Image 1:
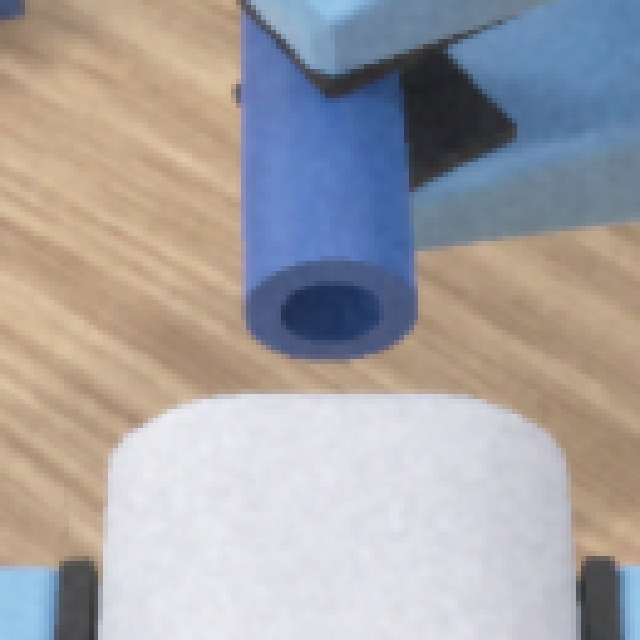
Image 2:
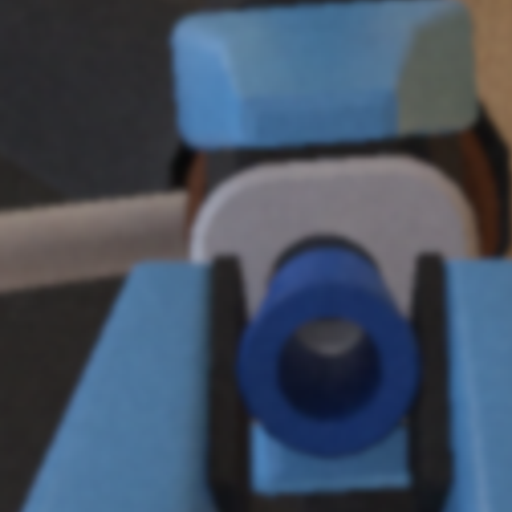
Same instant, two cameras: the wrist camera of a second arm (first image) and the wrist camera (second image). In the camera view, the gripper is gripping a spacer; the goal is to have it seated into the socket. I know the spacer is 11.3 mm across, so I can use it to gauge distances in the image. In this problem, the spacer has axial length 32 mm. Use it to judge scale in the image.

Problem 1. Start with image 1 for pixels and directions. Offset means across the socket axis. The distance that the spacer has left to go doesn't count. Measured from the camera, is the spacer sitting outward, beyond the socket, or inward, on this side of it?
Outward
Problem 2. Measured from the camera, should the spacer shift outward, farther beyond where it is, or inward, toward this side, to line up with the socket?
Inward
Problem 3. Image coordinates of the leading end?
(331, 313)
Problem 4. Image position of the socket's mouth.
(329, 496)
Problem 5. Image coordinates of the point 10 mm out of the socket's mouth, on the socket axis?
(328, 355)
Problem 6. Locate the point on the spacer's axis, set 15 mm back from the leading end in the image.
(322, 141)
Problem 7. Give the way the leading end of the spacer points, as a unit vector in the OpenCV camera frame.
[0.03, 0.92, -0.39]
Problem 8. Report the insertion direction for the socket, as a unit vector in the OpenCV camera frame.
[-0.01, 0.93, -0.36]
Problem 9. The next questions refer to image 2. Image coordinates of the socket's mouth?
(325, 293)
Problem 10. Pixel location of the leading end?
(328, 315)
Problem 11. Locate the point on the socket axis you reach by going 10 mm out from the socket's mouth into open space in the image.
(322, 307)
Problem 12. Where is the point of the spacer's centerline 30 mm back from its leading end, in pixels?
(329, 366)
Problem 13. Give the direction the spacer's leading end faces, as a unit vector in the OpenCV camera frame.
[0.03, -0.13, 0.99]
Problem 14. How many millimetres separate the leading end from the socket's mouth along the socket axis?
14 mm
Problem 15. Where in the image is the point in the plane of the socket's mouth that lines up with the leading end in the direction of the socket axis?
(331, 294)
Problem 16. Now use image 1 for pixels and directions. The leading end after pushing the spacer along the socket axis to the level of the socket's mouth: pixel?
(332, 501)
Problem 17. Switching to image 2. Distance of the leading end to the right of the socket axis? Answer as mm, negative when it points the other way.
1
